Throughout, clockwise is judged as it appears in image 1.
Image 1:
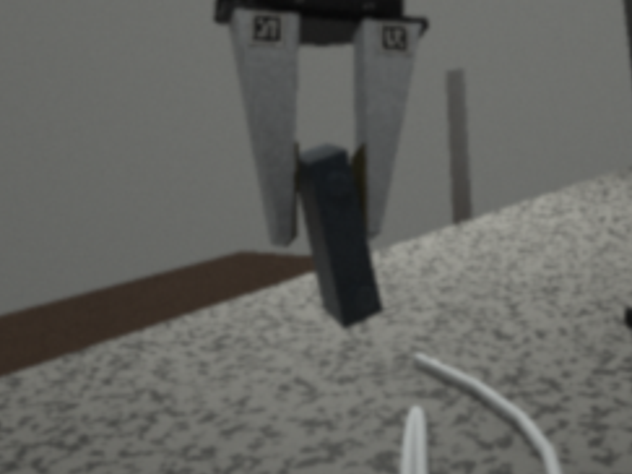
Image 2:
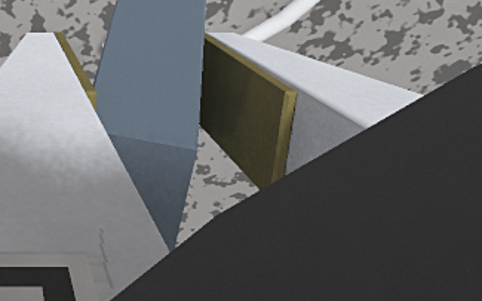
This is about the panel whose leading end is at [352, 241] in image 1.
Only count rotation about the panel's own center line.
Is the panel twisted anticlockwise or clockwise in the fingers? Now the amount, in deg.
anticlockwise, 18.8°

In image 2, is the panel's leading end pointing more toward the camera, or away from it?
away
